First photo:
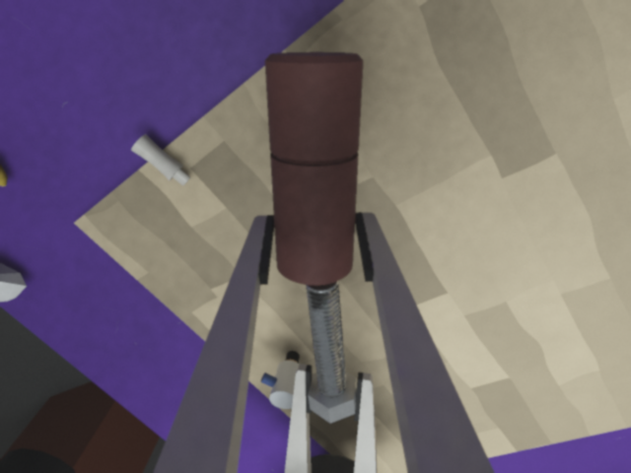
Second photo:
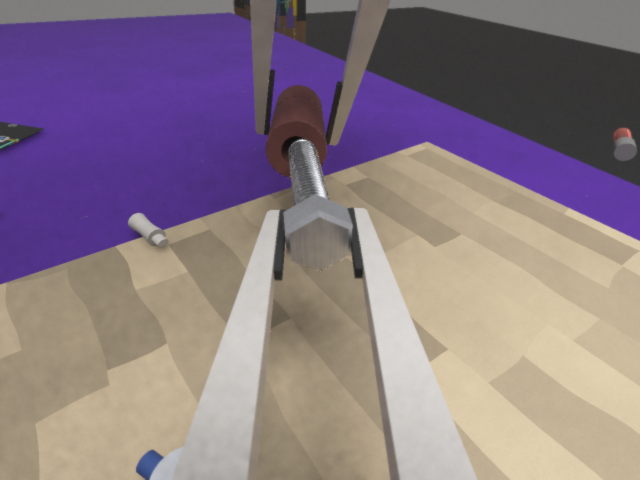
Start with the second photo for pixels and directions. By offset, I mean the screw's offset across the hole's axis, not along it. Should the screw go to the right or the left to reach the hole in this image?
The left

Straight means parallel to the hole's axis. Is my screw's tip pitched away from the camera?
No.

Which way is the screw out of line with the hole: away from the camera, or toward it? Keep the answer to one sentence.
It is out of line toward the camera.

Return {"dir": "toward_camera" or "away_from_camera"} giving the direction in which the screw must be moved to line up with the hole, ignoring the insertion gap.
{"dir": "away_from_camera"}

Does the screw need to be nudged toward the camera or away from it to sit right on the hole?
Away from it

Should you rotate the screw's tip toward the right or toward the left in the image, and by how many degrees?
Toward the right, 5°
